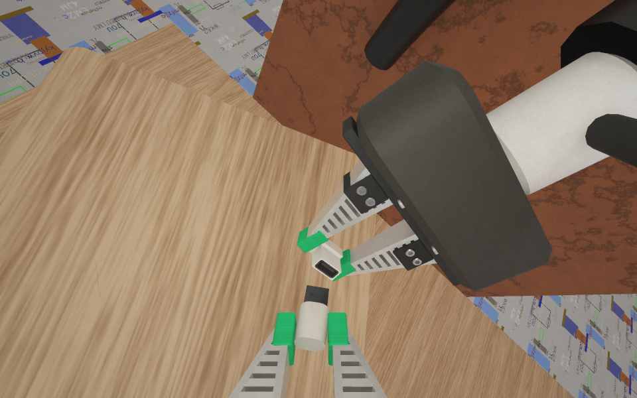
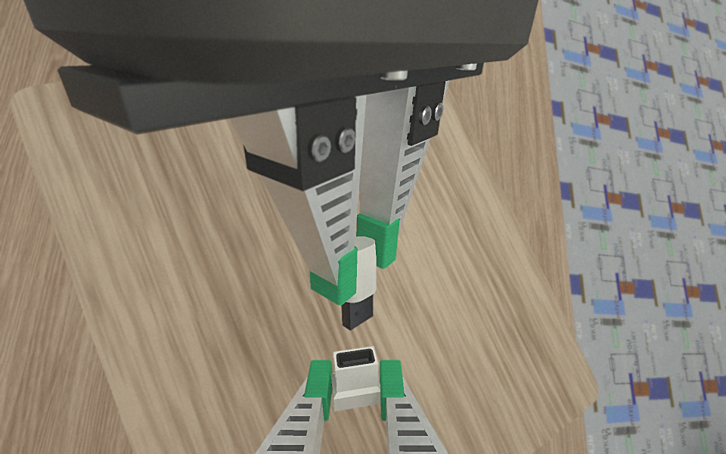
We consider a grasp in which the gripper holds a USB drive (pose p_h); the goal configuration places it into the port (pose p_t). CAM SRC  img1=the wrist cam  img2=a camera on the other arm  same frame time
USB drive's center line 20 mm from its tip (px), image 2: (356, 272)

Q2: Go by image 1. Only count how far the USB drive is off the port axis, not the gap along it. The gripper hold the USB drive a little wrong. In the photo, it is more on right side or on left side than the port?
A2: Left side
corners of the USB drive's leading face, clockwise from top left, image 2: (341, 325), (365, 311), (373, 316), (350, 331)

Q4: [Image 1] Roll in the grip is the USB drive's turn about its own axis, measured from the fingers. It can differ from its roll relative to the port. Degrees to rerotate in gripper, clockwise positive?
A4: -7°
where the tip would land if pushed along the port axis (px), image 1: (317, 273)

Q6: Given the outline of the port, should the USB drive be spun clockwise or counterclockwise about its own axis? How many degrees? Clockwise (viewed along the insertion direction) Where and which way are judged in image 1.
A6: 35° clockwise

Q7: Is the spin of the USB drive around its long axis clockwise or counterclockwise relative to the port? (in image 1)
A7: counterclockwise

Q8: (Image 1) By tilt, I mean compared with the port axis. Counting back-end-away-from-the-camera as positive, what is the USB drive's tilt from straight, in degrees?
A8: 7 degrees

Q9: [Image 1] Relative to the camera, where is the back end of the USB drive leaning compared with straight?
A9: Away from the camera
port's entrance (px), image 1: (326, 269)
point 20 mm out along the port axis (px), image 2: (354, 319)
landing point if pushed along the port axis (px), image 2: (358, 344)
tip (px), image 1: (317, 289)
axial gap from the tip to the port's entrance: 12.9 mm
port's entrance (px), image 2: (355, 358)
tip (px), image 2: (358, 321)
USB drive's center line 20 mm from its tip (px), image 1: (312, 322)
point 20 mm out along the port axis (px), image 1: (328, 294)

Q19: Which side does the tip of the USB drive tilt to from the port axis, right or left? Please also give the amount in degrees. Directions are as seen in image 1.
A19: 7° right

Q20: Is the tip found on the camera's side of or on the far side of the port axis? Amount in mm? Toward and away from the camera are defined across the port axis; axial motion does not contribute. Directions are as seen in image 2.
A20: 6.0 mm to the far side

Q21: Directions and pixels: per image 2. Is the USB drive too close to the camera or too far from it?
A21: Too far
